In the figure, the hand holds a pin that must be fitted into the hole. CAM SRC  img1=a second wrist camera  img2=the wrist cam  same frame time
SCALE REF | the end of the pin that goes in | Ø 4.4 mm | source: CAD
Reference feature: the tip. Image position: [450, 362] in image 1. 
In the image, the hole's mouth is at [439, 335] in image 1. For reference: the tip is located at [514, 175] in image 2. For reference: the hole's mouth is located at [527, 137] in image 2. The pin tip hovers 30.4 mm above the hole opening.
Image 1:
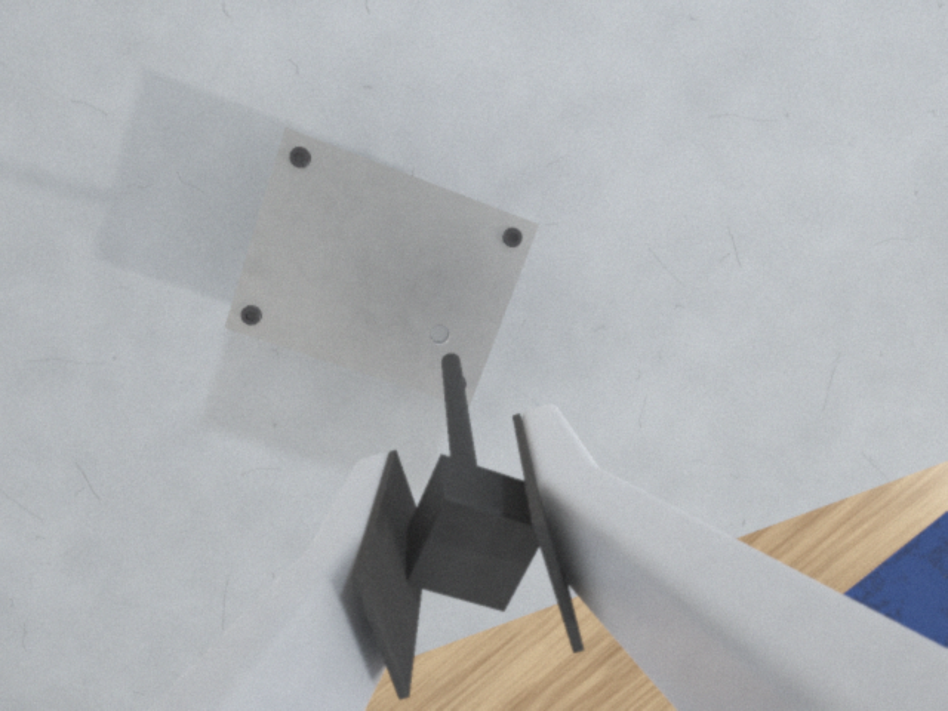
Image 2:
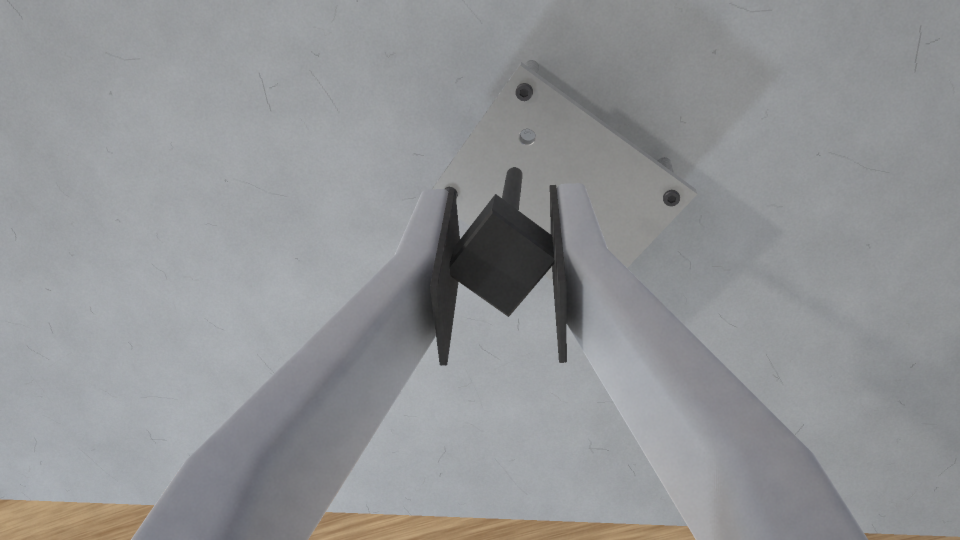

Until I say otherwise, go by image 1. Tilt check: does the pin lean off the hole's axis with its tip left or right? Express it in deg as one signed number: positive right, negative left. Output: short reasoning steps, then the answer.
Tip at [450, 362]
50 mm back along its center line: [466, 487]
If it were straight, that would be at [473, 442]
The difference has a component of 6.3 px left
At about 6.51 px/mm, that's 6.3 / 6.51 = 1.0 mm
Its back end leans asin(1.0 / 50) = 1° that way, so its tip points right
Final answer: 1
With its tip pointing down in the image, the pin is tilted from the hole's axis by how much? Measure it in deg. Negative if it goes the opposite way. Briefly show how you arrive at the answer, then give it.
Tip at [450, 362]
50 mm back along its center line: [466, 487]
If it were straight, that would be at [473, 442]
The difference has a component of 45.7 px down in the image
At about 6.11 px/mm, that's 45.7 / 6.11 = 7.5 mm
Its back end leans asin(7.5 / 50) = 9° that way, so its tip points up in the image
Final answer: -9
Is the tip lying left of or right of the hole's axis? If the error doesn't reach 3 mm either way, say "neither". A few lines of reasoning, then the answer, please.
Tip at [450, 362], hole at [439, 335]
Gap along the axis ≈ 30.4 mm
Pushed straight in, it lands at [443, 334]
Its miss has a component of 3.4 px right
Scale that way ≈ 3.79 px/mm
Offset = 3.4 / 3.79 = 0.9 mm
Final answer: neither
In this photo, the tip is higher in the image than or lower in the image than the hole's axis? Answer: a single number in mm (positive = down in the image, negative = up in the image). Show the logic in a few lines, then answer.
Tip at [450, 362], hole at [439, 335]
Gap along the axis ≈ 30.4 mm
Pushed straight in, it lands at [443, 334]
Its miss has a component of 1.0 px up in the image
Scale that way ≈ 3.71 px/mm
Offset = 1.0 / 3.71 = 0.3 mm
Final answer: -0.3
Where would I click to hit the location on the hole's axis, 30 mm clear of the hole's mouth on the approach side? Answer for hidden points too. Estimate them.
[446, 362]
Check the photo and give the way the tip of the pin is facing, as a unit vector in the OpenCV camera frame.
[-0.07, -0.38, 0.92]
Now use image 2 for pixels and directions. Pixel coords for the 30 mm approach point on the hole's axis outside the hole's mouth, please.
[518, 174]
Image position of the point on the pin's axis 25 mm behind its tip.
[510, 201]
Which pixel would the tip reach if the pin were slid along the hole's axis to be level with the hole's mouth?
[524, 137]
